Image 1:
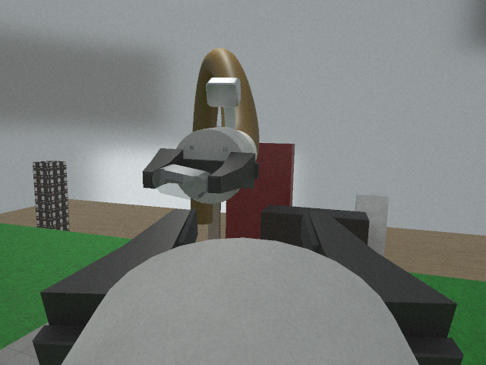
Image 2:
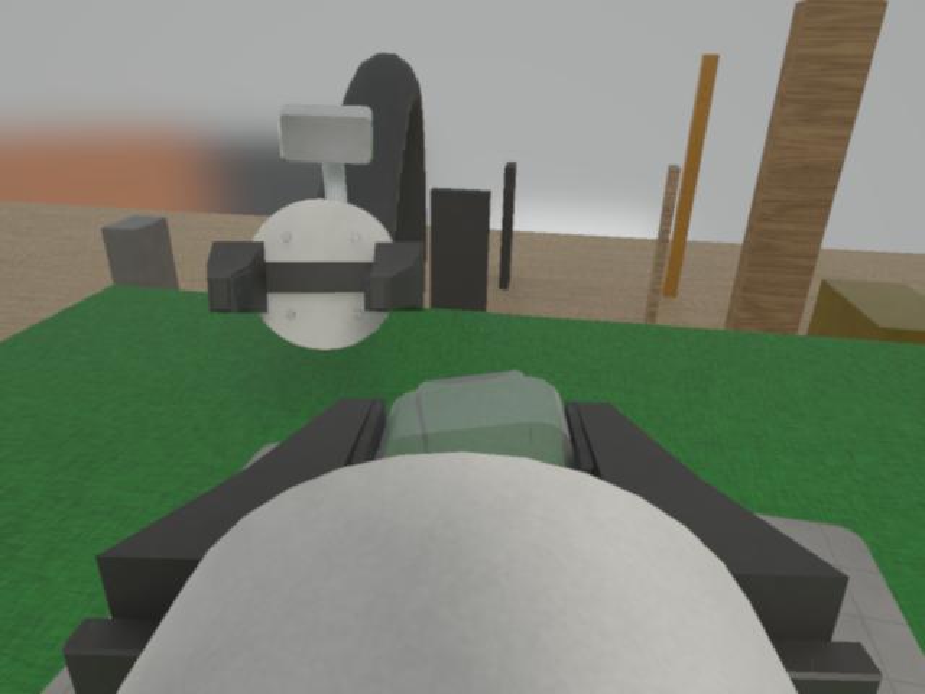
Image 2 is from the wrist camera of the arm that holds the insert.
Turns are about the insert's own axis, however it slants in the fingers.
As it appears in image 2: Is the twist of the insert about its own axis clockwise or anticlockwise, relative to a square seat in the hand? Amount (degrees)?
anticlockwise, 9°
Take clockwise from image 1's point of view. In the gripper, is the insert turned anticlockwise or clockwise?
clockwise
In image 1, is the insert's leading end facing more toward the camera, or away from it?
toward
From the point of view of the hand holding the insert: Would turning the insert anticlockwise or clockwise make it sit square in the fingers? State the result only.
clockwise
